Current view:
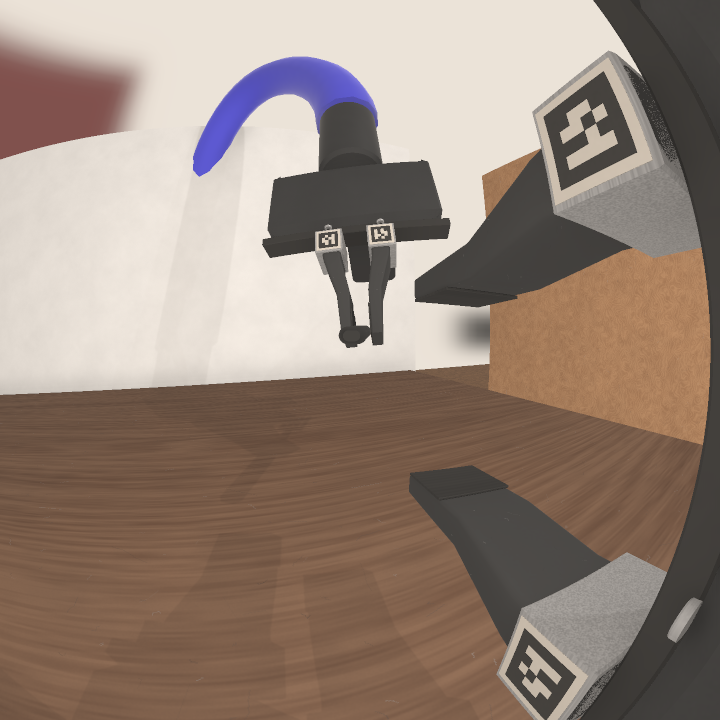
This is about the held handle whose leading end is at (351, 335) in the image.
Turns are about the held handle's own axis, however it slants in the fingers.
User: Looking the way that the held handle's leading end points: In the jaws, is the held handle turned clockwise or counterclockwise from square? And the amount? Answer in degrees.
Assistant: 4.8° counterclockwise
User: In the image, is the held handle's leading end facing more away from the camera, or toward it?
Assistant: Toward
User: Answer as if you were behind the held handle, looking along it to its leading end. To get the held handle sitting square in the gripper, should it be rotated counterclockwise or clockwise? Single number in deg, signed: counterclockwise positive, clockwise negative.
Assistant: -4.8
